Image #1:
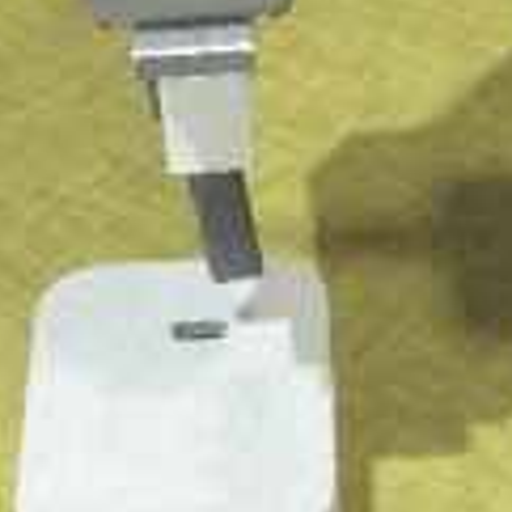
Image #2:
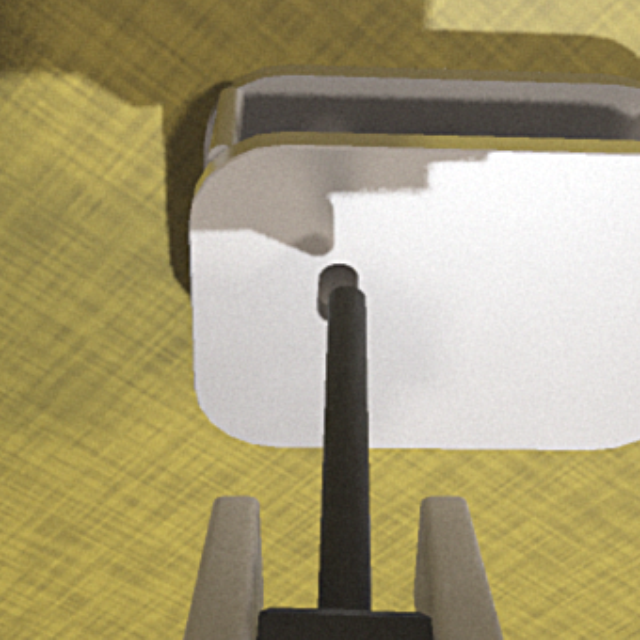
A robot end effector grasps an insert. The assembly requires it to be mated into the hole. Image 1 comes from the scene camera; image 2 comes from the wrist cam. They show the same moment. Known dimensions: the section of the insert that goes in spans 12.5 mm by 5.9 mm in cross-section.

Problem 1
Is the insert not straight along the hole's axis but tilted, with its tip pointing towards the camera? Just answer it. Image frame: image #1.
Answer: yes
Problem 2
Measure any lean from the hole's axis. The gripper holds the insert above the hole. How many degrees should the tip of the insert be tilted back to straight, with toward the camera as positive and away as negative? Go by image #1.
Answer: -4°
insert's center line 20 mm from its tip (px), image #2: (345, 429)
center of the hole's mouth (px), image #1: (200, 329)
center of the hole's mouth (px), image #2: (337, 294)
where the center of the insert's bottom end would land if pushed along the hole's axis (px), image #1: (244, 327)
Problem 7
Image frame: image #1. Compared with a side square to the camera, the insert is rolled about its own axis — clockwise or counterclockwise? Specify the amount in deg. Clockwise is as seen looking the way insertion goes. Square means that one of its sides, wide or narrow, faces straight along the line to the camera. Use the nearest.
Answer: Unclear from this view: probably between 17 degrees clockwise and 12 degrees counterclockwise. A closer look or another angle would help.
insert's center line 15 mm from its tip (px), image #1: (225, 219)
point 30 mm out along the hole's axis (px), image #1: (185, 228)
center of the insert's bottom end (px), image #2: (346, 314)
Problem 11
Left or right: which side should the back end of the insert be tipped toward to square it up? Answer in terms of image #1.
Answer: Right
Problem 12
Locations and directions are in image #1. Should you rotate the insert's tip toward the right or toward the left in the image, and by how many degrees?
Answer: Toward the left, 5°
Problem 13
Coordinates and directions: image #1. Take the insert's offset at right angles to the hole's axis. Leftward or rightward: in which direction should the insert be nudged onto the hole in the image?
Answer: Leftward
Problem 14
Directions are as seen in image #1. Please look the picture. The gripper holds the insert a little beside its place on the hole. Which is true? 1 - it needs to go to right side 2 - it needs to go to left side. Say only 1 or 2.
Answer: 2
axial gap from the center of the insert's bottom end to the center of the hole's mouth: 1.65 cm
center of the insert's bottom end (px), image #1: (237, 273)
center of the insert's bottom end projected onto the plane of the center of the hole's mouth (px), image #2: (341, 247)
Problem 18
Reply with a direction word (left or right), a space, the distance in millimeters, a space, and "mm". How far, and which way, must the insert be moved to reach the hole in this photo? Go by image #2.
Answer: left 1.3 mm
